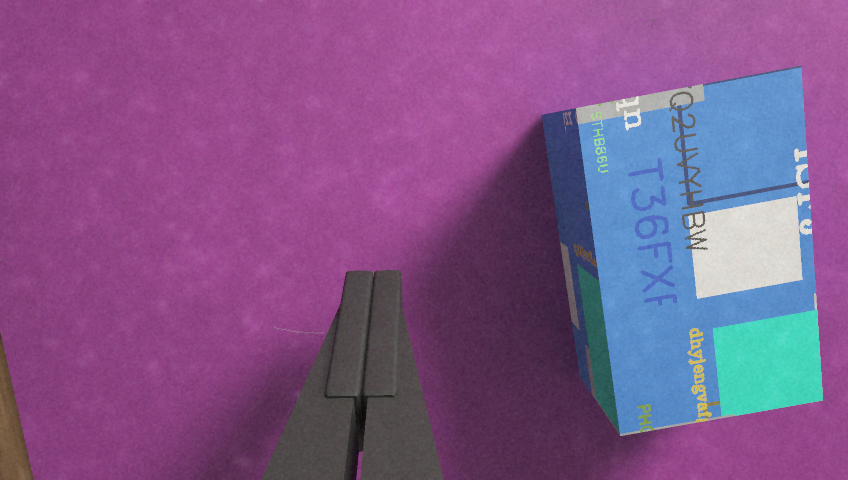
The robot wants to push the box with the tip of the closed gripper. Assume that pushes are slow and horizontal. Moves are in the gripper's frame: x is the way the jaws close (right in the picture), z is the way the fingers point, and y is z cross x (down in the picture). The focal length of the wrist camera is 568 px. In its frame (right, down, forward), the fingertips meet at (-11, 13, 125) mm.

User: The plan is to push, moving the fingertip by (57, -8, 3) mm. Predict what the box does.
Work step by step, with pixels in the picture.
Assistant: The push goes from (375, 297) to (633, 255).
In the picture, it goes mostly right.
The center of mass is at (671, 247).
The push's line passes through the center of mass.
Pushing right, through the center of mass, slides it with almost no turn.
Answer: It slides along with almost no turn.
